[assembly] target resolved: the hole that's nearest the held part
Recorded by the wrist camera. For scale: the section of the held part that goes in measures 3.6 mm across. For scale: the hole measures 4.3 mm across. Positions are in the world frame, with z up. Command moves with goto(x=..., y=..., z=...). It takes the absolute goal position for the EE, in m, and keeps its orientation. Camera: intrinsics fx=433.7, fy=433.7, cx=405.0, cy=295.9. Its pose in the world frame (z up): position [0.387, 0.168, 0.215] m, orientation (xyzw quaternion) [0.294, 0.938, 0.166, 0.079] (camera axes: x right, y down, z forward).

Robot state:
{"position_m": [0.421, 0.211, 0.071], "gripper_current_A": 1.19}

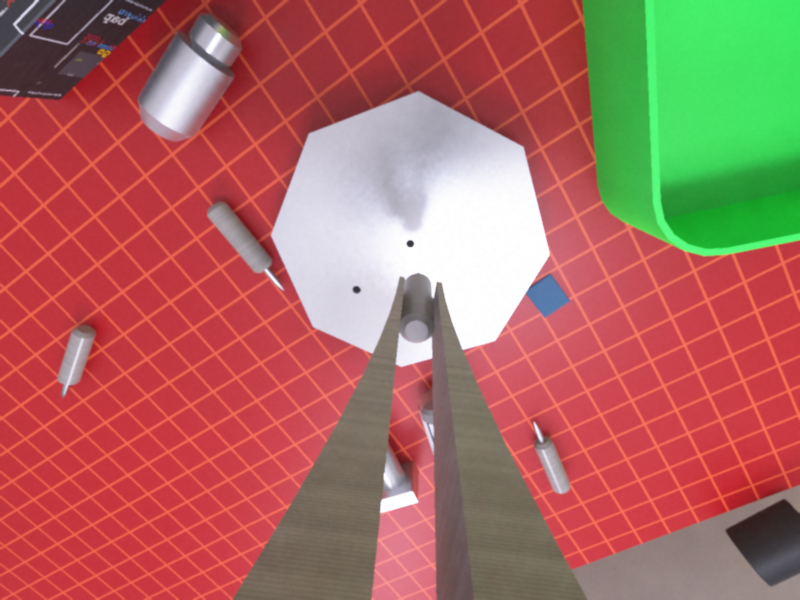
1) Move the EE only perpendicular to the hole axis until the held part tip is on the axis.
goto(x=0.422, y=0.205, z=0.071)
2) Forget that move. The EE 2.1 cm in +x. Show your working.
Now at [0.421, 0.211, 0.071]
Move by [0.021, 0.000, 0.000]
x: 0.421 + 0.021 = 0.442
y: 0.211 + 0.000 = 0.211
z: 0.071 + 0.000 = 0.071
Answer: goto(x=0.442, y=0.211, z=0.071)
